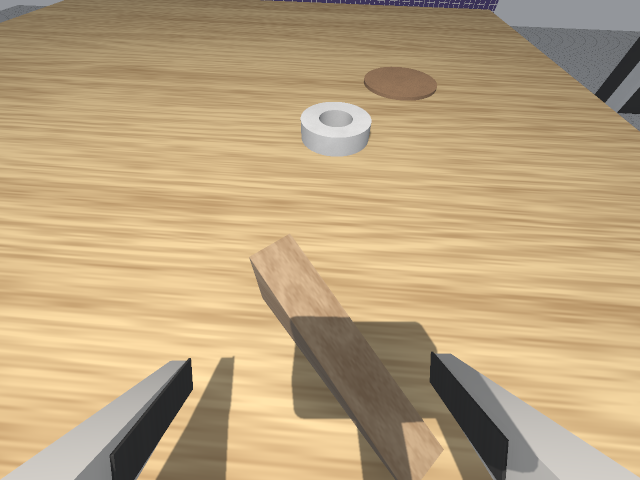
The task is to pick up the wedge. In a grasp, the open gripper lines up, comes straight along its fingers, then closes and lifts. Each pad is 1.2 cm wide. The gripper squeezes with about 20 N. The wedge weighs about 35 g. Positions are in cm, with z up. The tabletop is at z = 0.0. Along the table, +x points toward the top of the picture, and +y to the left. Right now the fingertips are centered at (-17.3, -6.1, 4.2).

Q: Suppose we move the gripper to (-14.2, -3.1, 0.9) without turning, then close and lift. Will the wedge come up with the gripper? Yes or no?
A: No

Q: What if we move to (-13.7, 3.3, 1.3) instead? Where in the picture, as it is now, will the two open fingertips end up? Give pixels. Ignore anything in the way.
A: (48, 309) and (217, 306)

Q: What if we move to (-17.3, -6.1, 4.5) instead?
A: (189, 370) and (432, 363)

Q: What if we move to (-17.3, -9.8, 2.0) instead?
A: (298, 386) and (497, 380)
